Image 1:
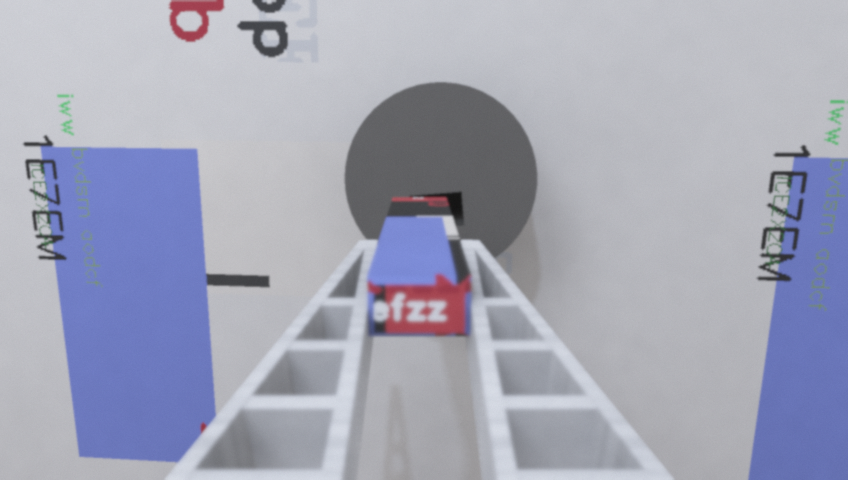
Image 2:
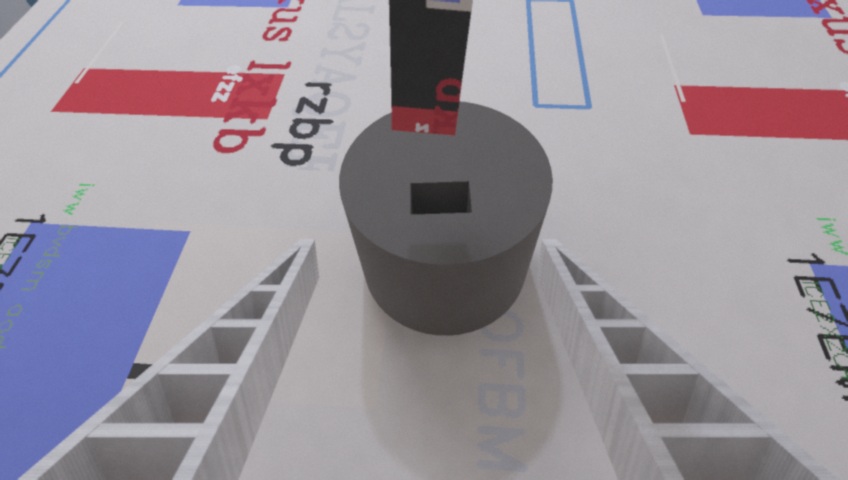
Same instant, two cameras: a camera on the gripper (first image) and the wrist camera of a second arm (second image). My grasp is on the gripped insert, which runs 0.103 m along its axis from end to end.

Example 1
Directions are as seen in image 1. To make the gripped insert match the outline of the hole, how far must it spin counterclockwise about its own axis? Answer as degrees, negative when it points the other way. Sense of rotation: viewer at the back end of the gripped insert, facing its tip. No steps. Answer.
5
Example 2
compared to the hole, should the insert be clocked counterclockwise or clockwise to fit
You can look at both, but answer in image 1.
counterclockwise
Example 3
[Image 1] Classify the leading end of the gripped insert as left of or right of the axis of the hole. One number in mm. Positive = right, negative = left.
-5
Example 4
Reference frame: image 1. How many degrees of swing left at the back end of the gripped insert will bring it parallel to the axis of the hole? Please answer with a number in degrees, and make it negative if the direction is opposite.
4
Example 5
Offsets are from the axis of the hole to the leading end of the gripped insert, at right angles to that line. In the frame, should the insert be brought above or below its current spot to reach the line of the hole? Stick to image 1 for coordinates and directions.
Below
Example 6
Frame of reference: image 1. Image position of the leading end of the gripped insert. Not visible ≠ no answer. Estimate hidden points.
[419, 212]
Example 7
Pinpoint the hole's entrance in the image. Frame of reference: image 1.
[436, 210]
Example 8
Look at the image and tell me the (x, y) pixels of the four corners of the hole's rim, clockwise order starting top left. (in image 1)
[409, 195], [461, 191], [464, 225], [412, 229]
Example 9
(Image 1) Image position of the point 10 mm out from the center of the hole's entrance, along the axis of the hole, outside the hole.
[435, 214]
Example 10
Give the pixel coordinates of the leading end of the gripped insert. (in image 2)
[424, 122]
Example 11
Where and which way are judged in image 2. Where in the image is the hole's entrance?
[440, 197]
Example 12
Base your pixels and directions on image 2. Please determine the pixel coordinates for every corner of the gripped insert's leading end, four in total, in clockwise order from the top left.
[399, 109], [452, 114], [450, 135], [396, 130]
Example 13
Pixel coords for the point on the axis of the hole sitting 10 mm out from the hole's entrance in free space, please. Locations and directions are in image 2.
[440, 179]
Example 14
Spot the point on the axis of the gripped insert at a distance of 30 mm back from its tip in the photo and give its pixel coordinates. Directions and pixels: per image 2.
[429, 31]
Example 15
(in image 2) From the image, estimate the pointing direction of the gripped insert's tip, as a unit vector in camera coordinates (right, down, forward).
[-0.05, 0.55, 0.84]
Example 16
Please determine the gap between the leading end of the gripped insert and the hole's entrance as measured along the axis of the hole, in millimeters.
31 mm
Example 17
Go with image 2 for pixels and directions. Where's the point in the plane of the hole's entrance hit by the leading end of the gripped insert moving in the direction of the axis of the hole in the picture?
[427, 187]
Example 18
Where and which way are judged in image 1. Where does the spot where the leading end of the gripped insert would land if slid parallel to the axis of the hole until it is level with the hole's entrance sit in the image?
[425, 200]
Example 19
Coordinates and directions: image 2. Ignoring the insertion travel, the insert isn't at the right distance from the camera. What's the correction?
Bring it closer to the camera.
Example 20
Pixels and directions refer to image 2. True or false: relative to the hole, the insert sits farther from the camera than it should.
True
